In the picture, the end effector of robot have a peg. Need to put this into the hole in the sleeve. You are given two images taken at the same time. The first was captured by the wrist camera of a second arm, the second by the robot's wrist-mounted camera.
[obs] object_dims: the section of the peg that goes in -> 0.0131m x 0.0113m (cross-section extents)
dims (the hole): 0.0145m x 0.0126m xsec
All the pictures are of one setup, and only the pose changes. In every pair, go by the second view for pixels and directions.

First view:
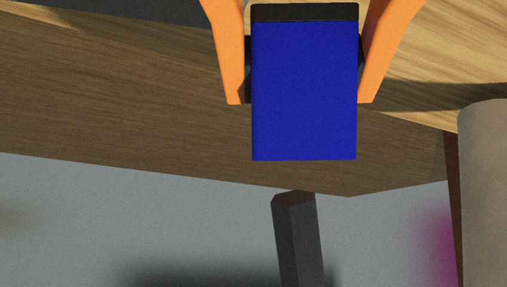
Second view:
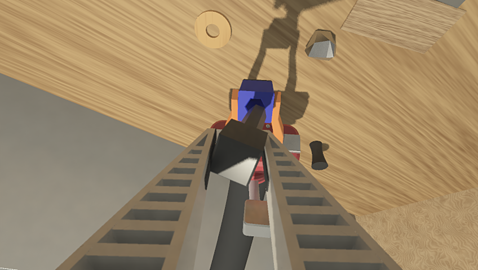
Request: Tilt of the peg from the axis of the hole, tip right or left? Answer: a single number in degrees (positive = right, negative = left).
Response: +7
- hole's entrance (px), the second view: [255, 107]
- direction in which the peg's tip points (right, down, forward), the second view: [0.22, -0.38, 0.90]

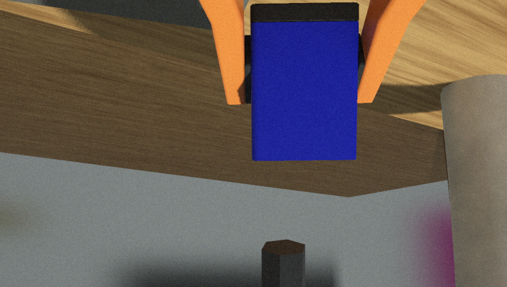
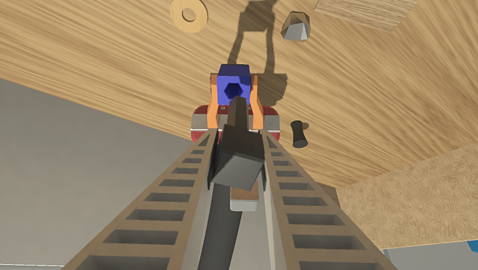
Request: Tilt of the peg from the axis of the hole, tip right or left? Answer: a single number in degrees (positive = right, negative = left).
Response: 0
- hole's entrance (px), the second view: [233, 91]
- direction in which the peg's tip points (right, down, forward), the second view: [0.01, -0.53, 0.85]
